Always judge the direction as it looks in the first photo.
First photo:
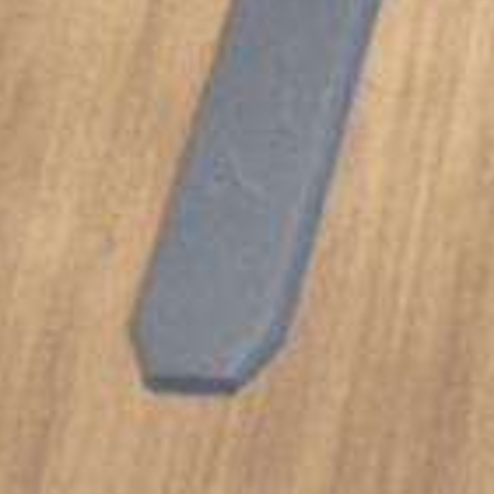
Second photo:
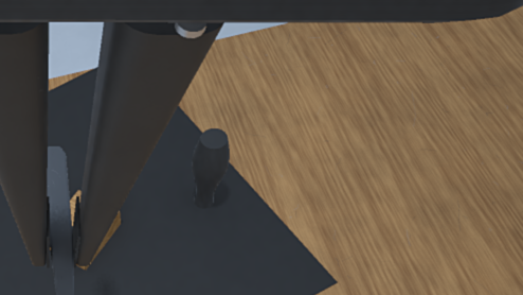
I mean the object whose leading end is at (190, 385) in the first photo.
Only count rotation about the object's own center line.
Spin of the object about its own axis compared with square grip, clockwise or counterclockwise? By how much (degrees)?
Counterclockwise, 3 degrees
